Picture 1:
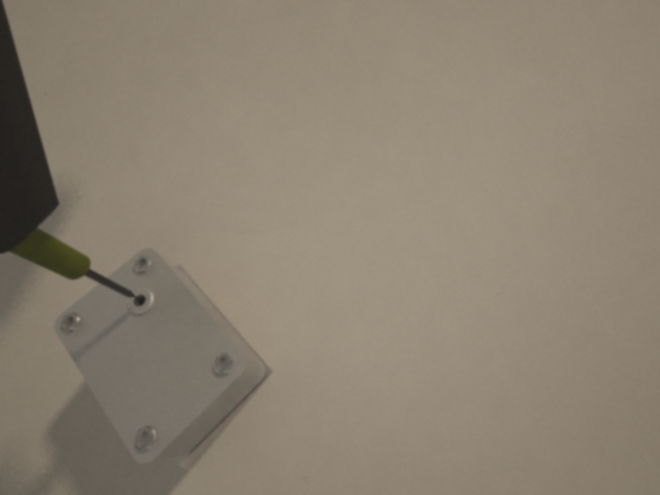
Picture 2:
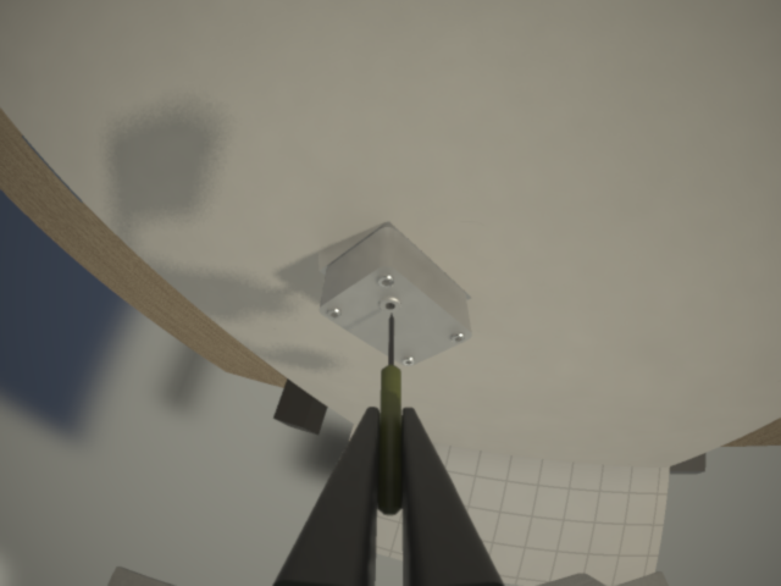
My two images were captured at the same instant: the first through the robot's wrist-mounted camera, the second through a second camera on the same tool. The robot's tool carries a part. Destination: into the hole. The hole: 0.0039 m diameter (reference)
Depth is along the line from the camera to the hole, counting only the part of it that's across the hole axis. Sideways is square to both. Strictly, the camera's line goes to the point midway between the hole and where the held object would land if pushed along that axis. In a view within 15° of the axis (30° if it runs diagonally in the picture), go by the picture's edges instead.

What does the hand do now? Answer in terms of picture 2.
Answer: It's lined up and straight, so slide it straight in.
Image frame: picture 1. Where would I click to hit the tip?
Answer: (135, 297)
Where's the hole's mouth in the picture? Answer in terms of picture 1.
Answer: (139, 300)
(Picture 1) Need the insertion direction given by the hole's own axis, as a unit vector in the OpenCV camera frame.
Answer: [0.08, 0.42, 0.90]
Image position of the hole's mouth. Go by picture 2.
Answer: (390, 306)
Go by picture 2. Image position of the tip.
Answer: (391, 312)
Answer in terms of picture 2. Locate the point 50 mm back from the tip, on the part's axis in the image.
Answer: (390, 444)
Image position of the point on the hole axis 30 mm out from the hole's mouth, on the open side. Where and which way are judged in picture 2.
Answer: (389, 376)
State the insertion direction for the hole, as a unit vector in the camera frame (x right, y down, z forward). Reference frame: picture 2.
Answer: [0.01, -0.74, 0.68]
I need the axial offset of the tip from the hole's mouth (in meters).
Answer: 0.0033 m
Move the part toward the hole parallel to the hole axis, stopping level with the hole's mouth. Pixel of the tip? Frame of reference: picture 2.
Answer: (391, 306)
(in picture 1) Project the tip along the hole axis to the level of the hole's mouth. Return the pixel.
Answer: (141, 300)
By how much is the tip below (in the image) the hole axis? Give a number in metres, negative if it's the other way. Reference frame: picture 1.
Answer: -0.0003
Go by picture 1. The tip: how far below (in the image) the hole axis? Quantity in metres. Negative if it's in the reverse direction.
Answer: -0.0003
